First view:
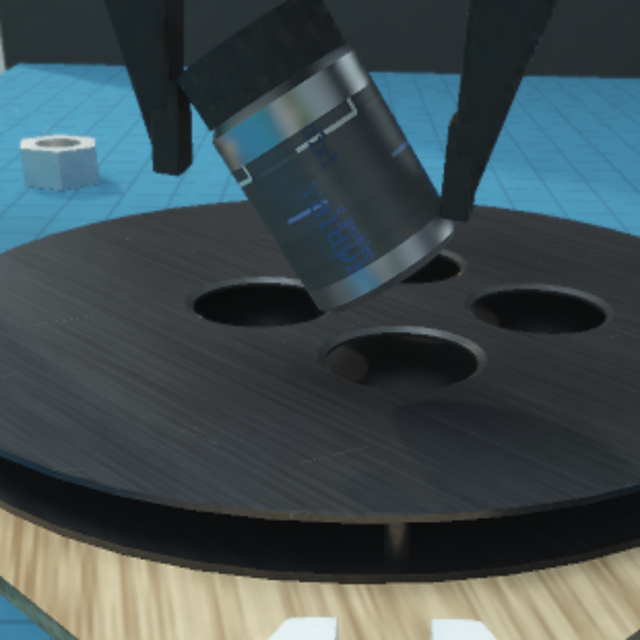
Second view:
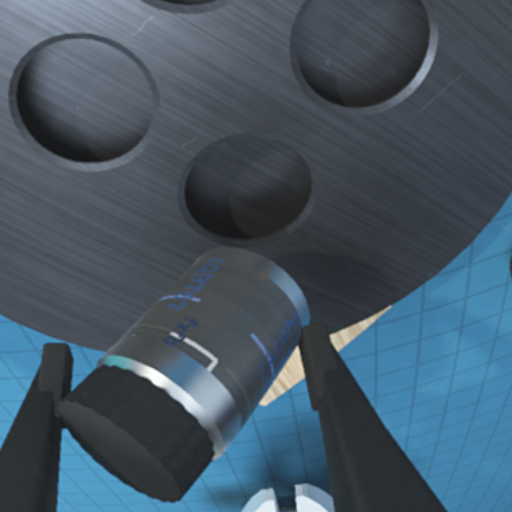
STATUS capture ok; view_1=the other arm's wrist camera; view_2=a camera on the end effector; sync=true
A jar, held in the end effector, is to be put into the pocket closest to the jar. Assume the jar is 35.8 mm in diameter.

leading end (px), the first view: (390, 273)
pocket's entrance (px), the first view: (402, 355)
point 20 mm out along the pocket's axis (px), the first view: (404, 277)
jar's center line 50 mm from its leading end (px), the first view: (265, 67)
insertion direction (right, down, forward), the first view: [-0.03, 0.88, 0.48]
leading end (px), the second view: (252, 295)
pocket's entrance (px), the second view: (249, 194)
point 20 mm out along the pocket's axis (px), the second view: (255, 239)
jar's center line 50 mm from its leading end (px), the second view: (137, 432)
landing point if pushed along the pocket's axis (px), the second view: (245, 234)
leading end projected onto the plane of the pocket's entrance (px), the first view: (388, 379)

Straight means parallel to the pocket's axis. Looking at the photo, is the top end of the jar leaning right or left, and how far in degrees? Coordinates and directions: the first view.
Left, 33°

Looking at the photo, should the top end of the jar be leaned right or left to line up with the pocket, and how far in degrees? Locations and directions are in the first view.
Right, 33°

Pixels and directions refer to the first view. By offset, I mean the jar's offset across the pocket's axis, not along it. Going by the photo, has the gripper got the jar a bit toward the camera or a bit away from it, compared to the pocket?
A bit toward the camera, 15.0 mm.

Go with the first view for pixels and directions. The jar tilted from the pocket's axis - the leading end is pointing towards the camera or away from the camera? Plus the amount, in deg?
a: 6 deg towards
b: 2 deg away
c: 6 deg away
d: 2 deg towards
a
